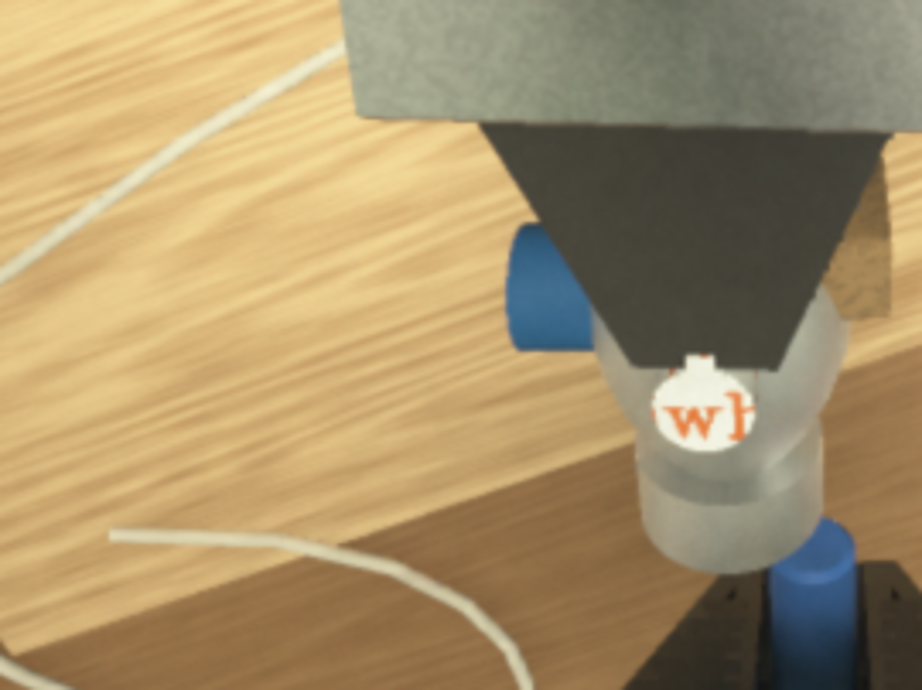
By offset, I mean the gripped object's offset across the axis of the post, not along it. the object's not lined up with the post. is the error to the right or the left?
to the left

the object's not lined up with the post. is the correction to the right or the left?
to the right

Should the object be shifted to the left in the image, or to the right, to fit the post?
It should be shifted to the right.
